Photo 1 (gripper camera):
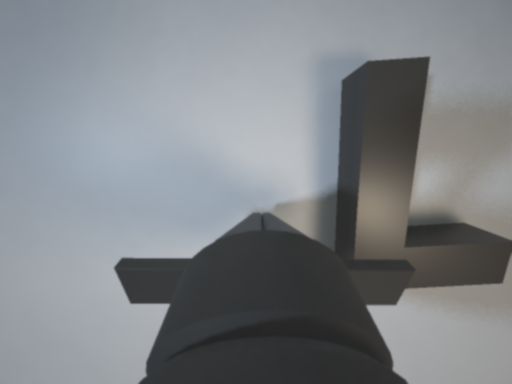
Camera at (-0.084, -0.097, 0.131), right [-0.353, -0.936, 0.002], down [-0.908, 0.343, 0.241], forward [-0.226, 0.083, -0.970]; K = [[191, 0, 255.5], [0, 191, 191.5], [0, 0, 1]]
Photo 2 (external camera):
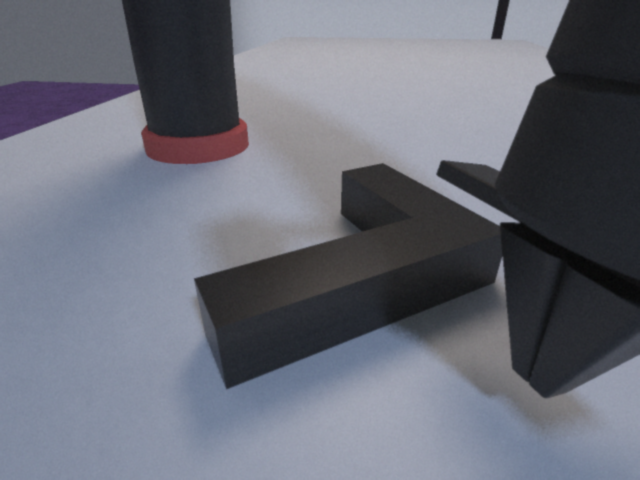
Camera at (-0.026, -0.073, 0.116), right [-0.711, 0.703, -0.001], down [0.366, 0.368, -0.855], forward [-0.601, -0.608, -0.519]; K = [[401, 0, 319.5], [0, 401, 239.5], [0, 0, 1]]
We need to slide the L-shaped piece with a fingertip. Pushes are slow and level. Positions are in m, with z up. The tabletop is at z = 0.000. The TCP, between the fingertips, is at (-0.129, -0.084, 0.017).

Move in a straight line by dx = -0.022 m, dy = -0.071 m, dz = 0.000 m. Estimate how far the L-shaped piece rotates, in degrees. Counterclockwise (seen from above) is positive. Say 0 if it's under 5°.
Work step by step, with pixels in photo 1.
The push goes from (261, 219) to (380, 213).
In photo 1, it goes mostly right.
The center of mass is at (392, 210). Projected to the push's height, it's at (396, 211).
The push's line passes through the center of mass.
Pushing right, through the center of mass, slides it with almost no turn.
Answer: 0
